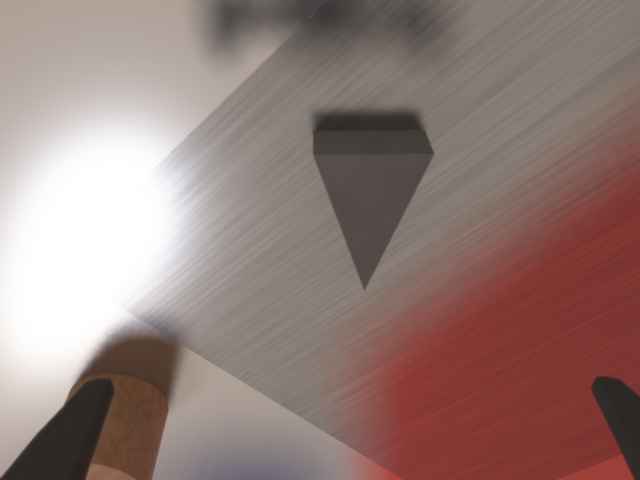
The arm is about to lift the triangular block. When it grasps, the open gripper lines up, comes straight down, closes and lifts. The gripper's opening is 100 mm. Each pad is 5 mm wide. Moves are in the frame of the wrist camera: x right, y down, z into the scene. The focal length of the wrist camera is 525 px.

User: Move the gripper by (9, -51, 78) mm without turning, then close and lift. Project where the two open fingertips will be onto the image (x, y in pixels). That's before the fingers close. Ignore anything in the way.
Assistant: (224, 180) and (503, 181)

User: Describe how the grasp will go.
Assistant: It's held firmly, and lifts cleanly.
